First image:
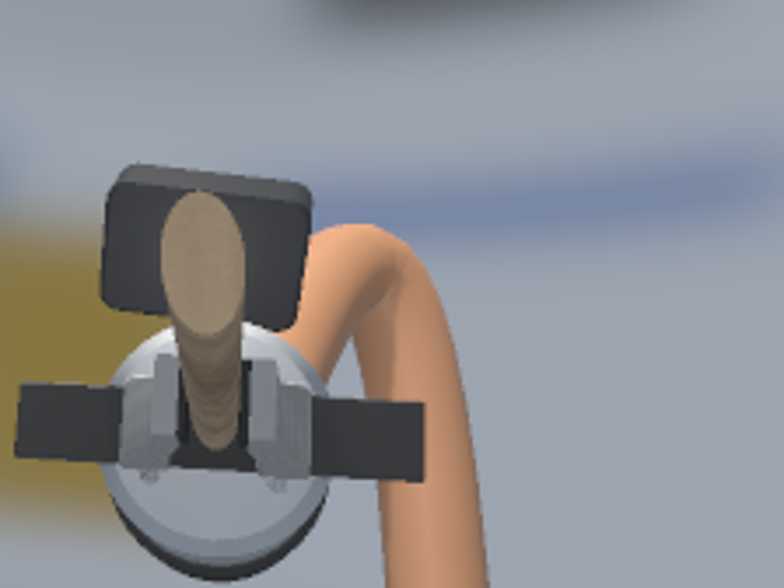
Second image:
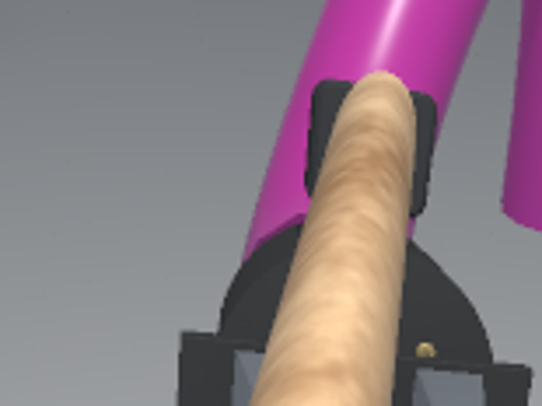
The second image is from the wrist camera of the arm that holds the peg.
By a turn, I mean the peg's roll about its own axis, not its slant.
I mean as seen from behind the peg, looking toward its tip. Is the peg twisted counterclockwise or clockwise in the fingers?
clockwise
